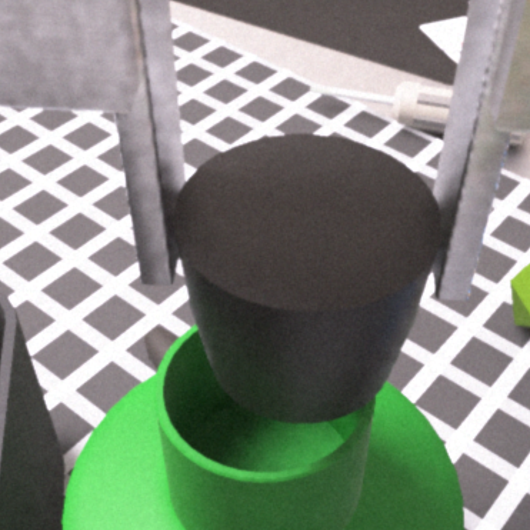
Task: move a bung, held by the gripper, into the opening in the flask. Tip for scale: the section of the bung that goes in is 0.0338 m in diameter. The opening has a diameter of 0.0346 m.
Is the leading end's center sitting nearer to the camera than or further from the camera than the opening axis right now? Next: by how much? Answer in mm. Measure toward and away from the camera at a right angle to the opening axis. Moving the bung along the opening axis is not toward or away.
Nearer, 1.3 mm

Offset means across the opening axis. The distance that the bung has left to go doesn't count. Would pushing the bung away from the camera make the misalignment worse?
No

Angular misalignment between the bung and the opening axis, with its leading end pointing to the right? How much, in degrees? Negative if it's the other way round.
0

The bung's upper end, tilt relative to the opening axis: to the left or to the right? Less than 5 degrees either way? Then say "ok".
ok

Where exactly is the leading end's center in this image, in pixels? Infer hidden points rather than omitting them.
(301, 348)

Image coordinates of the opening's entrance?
(265, 384)

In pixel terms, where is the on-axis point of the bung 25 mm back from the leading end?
(307, 229)

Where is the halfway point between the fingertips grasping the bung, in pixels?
(306, 251)

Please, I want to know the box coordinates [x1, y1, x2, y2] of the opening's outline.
[163, 309, 366, 472]

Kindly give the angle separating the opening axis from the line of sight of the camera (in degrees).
38 degrees

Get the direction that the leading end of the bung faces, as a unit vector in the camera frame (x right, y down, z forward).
[-0.03, 0.68, 0.74]

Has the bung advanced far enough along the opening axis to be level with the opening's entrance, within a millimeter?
No

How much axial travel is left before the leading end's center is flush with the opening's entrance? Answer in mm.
11.2 mm

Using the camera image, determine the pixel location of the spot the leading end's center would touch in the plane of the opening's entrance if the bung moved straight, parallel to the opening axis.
(299, 391)
